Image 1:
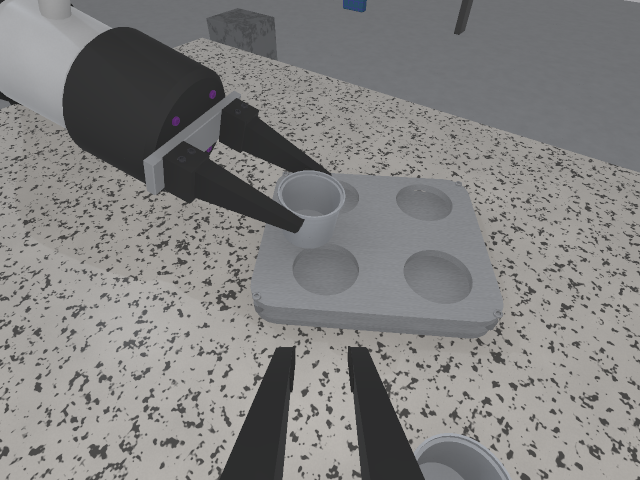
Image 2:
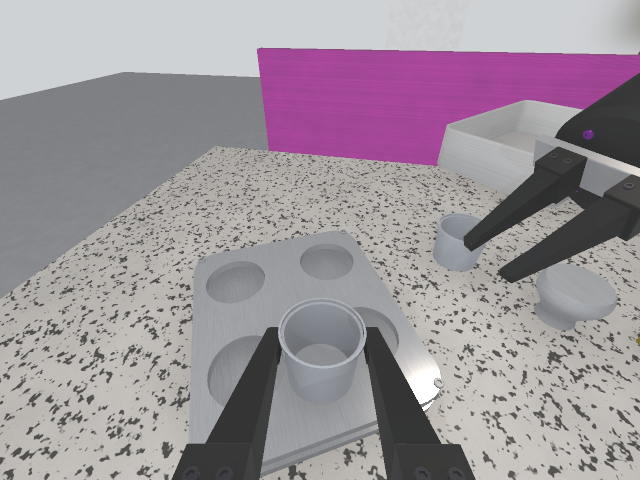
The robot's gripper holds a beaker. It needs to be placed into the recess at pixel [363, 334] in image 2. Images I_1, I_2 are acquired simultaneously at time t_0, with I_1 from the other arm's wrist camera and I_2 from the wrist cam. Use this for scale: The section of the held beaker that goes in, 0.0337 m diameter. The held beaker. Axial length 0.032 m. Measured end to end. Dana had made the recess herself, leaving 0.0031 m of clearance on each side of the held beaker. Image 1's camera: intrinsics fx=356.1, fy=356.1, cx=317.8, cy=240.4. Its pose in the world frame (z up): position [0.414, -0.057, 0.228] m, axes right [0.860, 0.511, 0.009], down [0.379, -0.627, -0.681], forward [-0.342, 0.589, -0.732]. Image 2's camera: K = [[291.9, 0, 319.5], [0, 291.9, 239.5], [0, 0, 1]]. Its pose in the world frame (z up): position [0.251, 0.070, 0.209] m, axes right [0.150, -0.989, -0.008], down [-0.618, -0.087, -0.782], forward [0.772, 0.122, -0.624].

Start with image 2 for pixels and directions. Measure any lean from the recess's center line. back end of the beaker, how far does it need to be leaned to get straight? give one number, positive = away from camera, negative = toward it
-6.3°

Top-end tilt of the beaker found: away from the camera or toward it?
The top end is tilted 6.3° away from the camera.

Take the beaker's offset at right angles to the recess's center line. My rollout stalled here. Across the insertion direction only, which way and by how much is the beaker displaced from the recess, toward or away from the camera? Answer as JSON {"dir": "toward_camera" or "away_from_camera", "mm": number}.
{"dir": "toward_camera", "mm": 25.3}

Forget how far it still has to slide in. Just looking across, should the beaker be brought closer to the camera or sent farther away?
farther away

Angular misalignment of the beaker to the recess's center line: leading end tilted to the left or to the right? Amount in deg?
Left, 1.0°
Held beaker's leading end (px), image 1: (307, 228)
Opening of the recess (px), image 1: (325, 267)
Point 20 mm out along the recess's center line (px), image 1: (326, 245)
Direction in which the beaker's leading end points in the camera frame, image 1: [-0.10, 0.63, 0.77]
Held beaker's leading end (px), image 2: (320, 371)
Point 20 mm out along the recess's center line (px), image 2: (366, 313)
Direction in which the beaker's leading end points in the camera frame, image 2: [-0.02, 0.84, 0.54]
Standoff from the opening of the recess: 2.0 mm
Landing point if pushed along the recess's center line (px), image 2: (320, 372)
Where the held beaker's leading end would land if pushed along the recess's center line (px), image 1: (307, 230)
